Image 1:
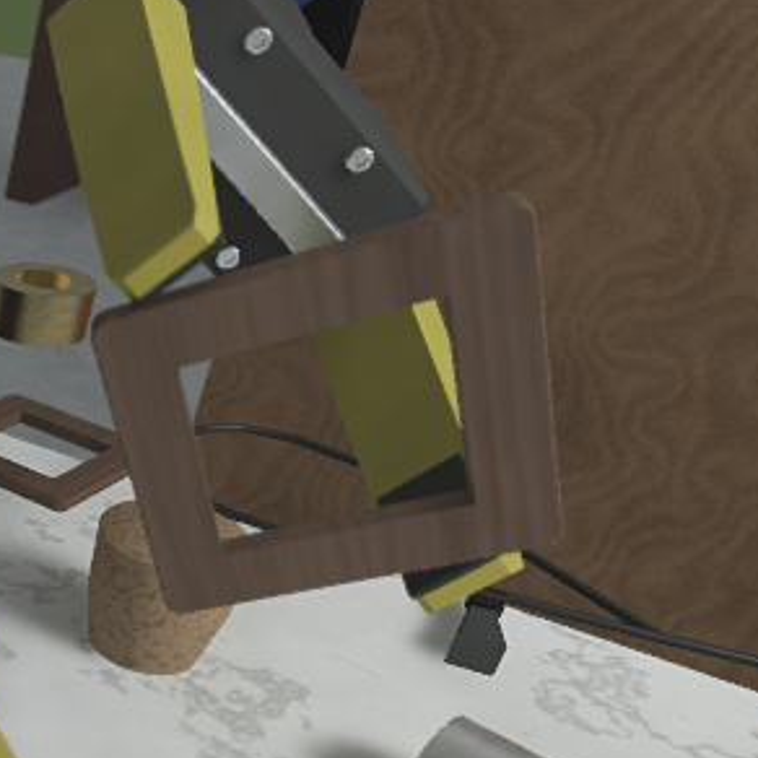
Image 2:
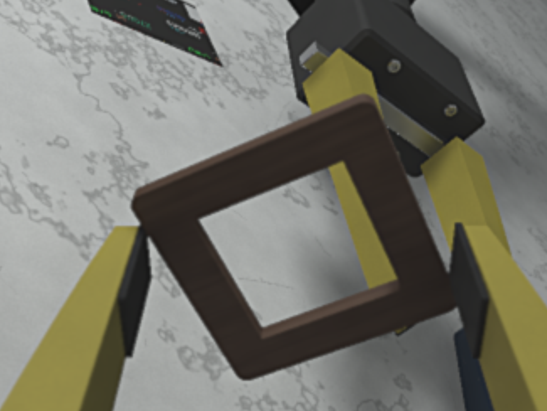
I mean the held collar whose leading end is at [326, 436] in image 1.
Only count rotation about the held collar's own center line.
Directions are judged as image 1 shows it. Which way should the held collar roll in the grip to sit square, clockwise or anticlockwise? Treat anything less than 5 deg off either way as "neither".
Anticlockwise
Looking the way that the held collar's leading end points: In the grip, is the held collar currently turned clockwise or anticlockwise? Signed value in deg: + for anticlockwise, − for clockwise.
25
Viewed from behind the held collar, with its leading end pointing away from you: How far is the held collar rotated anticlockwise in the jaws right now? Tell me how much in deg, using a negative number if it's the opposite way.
25
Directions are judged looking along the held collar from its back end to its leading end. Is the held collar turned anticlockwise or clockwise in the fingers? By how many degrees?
25 deg anticlockwise
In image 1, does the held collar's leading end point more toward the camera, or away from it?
Toward
